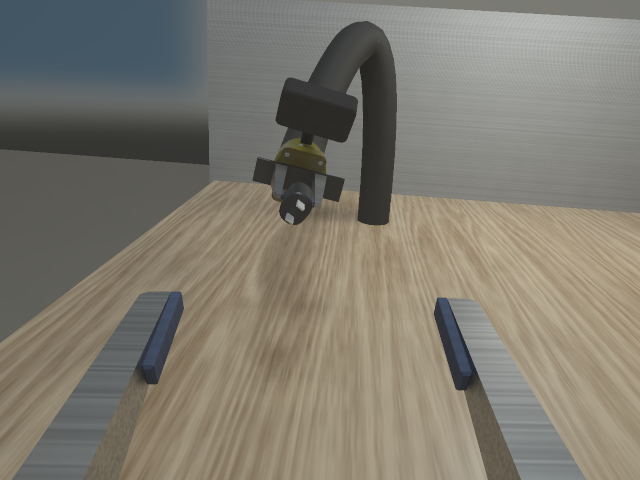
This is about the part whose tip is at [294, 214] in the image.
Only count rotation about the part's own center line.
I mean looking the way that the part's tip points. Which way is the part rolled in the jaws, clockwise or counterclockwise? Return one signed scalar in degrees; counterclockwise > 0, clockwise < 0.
+25
